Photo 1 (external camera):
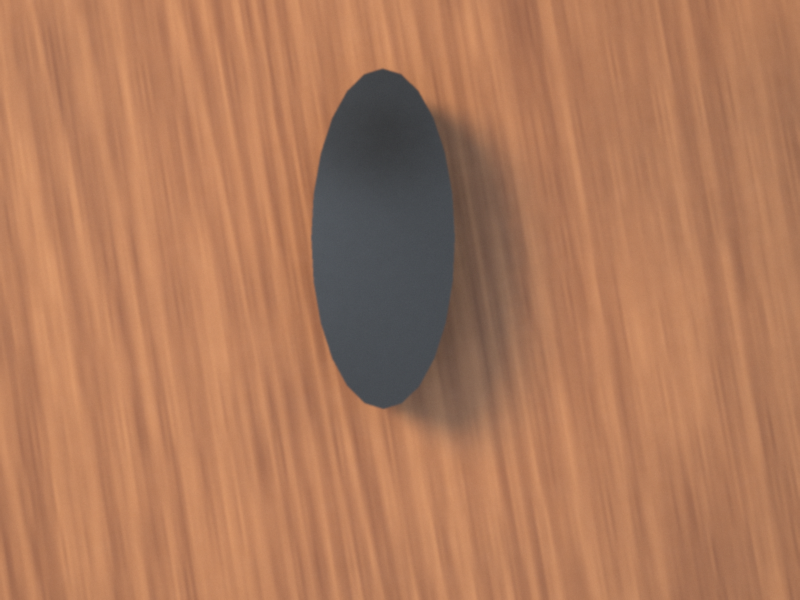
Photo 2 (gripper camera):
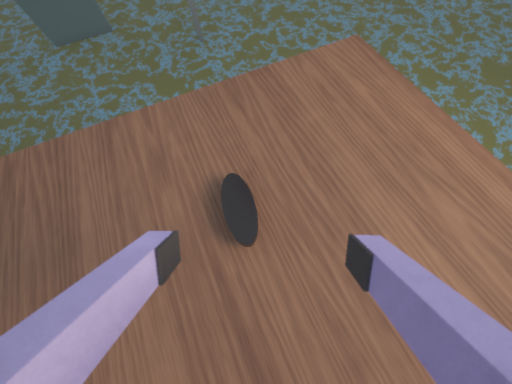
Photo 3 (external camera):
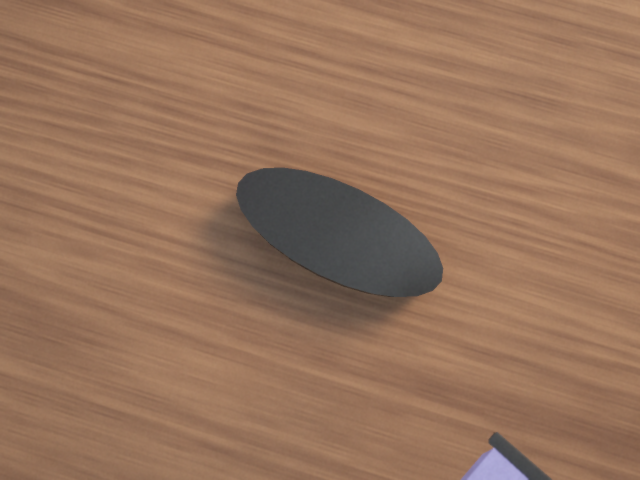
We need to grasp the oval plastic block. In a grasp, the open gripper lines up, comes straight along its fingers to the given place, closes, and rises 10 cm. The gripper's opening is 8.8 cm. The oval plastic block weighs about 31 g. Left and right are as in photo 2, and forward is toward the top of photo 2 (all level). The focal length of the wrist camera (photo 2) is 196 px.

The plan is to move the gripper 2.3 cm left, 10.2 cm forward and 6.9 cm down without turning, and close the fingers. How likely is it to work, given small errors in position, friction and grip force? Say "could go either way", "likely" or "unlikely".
unlikely

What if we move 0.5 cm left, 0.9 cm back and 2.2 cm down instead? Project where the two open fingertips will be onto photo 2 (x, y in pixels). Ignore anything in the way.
[183, 265] and [326, 269]

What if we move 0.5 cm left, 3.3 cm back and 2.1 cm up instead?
[131, 329] and [371, 338]
